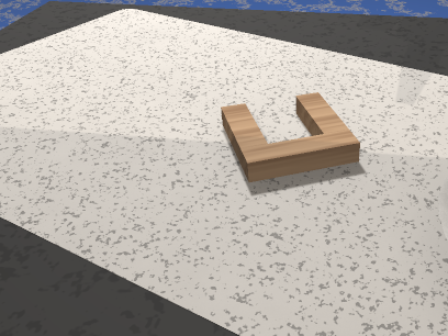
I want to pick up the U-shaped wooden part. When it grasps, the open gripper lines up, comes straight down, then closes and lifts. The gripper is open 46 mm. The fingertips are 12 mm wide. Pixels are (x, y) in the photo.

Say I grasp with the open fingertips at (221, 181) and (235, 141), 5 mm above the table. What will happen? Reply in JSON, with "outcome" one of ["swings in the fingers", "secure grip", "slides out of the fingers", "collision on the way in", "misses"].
{"outcome": "collision on the way in"}
